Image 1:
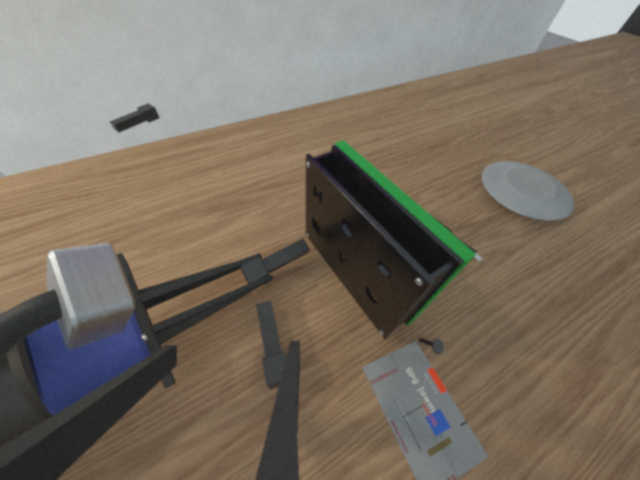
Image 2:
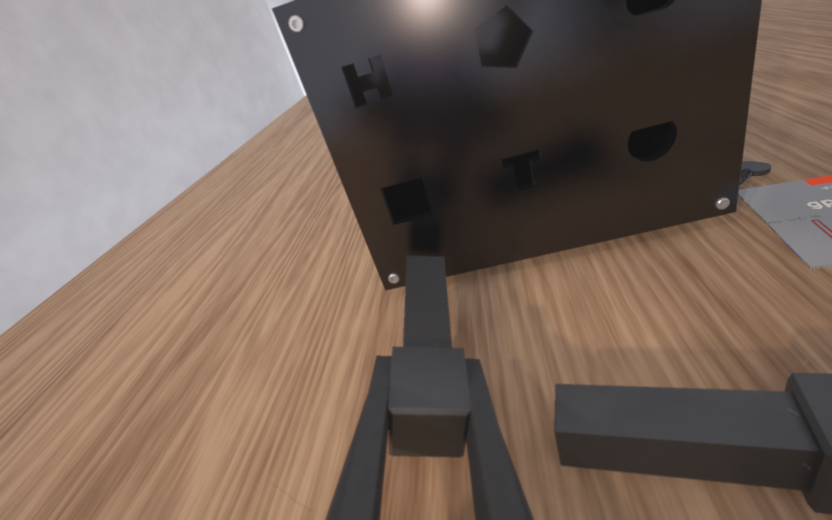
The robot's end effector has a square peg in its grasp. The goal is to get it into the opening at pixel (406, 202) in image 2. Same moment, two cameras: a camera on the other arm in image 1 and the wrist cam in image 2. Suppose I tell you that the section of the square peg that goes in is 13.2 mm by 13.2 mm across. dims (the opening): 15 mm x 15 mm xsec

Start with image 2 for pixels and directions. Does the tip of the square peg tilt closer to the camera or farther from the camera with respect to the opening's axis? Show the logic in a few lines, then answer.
If it were straight, the square peg would be seen about 34° from end-on
It's seen about 36° from end-on
Its back end leans 36 - 34 = 2° farther from the camera, so its tip points closer to the camera
Answer: Closer

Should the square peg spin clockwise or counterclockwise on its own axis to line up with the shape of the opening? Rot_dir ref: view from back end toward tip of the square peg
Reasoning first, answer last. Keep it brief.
Across its tip, its midline runs from (406, 270) to (443, 271)
Matched to the opening, that would run from (407, 275) to (442, 266)
So it's rolled about 18° clockwise
Answer: Counterclockwise

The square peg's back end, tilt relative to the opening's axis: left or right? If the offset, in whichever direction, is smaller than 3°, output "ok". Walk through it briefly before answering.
Tip at (424, 271)
50 mm back along its center line: (426, 382)
If it were straight, that would be at (424, 378)
The difference has a component of 2.8 px right
At about 3.83 px/mm, that's 2.8 / 3.83 = 0.7 mm
Its back end leans asin(0.7 / 50) = 1° that way, so its tip points left
Answer: ok

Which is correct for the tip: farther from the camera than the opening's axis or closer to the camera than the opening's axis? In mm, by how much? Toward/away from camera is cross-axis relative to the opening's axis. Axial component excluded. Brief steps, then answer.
Image 2: tip at (424, 271), opening at (406, 202)
Image 1: tip at (305, 245), opening at (316, 226)
Let g be the gap along the axis, d the offset away from image 2's camera, and s the offset to the right in image 2
s ≈ 7.4 mm
In image 2 it looks 23.8 mm out along the axis: 0.42 g + 0.91 d - 0.05 s = 23.8
In image 1 it looks 17.3 mm out along the axis: 0.93 g + 0.35 d - 0.1 s = 17.3
Solving: g = 11.4 mm, d = 21.3 mm
Answer: Farther, 21.3 mm
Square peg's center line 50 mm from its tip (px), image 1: (260, 269)
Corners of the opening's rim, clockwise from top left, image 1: (312, 216), (320, 226), (320, 236), (311, 226)
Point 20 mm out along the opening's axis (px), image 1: (297, 235)
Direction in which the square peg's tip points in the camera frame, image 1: [0.84, -0.44, 0.33]
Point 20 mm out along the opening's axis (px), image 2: (404, 228)
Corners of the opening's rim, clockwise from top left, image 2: (379, 188), (421, 177), (432, 215), (393, 225)
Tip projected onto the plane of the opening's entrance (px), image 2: (424, 254)
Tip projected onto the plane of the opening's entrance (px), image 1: (315, 241)

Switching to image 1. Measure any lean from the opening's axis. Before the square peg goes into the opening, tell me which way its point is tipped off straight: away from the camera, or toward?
Toward

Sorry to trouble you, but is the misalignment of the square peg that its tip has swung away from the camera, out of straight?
No

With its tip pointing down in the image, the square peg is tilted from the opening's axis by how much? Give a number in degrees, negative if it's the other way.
-1

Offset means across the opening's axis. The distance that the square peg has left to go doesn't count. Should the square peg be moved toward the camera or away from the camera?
toward the camera
